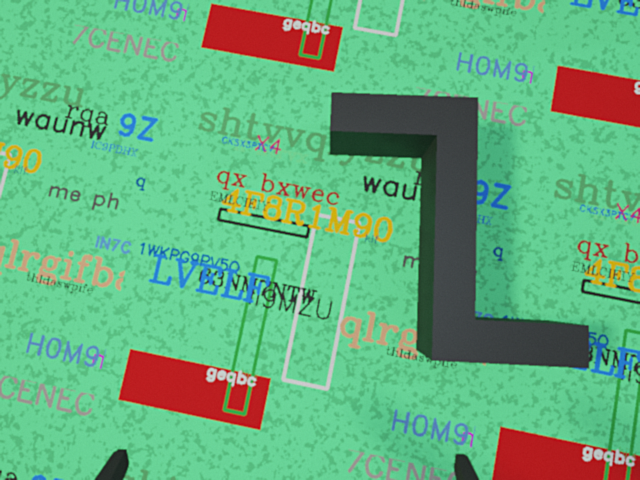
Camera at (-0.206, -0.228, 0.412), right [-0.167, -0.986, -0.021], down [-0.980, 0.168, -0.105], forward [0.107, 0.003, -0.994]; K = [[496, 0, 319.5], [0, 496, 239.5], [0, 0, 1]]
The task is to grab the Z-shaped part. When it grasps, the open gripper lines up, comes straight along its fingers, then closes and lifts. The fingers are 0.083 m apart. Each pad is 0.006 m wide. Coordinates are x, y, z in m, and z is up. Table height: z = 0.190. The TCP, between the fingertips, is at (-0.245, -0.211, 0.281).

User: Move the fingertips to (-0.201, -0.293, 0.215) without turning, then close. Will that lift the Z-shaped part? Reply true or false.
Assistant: true

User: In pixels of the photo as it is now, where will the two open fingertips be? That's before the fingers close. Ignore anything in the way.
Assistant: (384, 251) and (596, 252)

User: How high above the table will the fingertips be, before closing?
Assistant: 0.025 m
